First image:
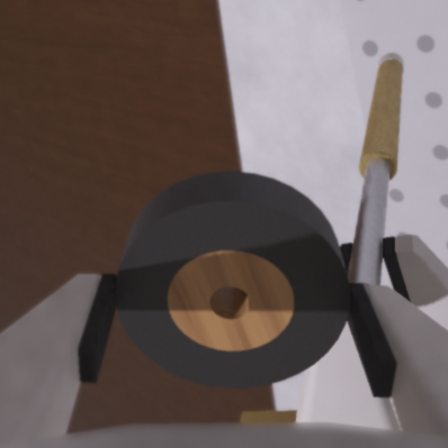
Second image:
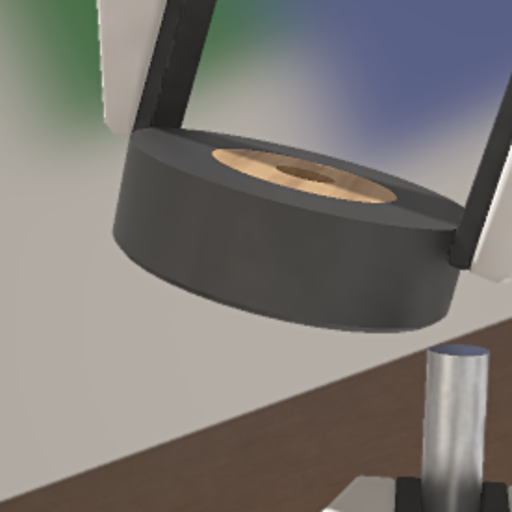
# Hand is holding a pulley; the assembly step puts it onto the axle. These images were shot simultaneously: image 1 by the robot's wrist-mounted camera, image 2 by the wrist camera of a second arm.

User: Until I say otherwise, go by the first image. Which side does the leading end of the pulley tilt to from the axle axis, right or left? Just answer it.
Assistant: left

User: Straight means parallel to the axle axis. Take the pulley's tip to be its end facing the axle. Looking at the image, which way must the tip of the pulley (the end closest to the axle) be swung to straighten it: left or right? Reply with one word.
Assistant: right

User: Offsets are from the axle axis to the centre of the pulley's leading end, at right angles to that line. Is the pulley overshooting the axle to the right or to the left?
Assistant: left

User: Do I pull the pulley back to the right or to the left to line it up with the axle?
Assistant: right

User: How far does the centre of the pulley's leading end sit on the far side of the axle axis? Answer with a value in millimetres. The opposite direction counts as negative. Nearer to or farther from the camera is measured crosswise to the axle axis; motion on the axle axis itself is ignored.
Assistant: -2

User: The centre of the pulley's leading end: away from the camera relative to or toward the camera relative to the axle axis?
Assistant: toward
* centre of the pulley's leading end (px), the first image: (230, 264)
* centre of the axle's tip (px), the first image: (361, 296)
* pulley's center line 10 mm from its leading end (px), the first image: (230, 300)
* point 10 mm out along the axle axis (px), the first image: (357, 332)
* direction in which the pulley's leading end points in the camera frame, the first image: [0.10, -0.47, 0.88]
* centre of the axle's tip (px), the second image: (458, 350)
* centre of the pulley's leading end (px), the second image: (282, 270)
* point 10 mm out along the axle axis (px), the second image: (464, 243)
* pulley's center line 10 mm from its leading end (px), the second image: (303, 179)
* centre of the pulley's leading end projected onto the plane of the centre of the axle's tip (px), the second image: (281, 319)
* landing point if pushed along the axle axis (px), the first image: (238, 249)
